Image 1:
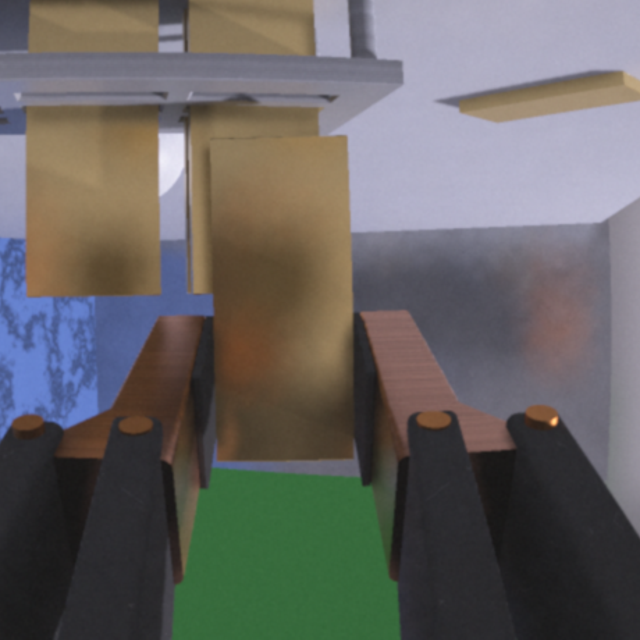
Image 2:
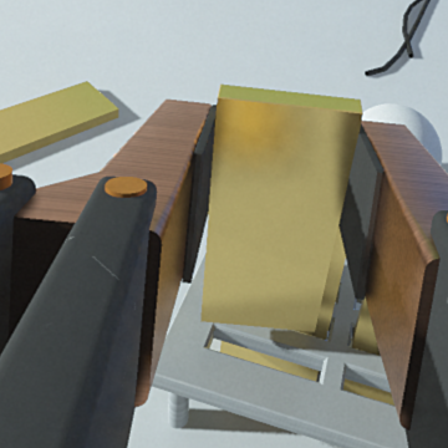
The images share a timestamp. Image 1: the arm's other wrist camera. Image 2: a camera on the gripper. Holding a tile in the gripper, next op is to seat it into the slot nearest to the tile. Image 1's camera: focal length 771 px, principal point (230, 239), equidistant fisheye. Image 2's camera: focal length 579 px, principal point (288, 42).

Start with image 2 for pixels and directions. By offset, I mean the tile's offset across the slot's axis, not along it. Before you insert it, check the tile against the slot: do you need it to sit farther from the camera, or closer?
Closer
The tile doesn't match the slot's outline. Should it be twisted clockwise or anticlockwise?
clockwise
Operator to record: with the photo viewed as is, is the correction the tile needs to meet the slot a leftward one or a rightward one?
Rightward
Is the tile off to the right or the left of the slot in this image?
The left
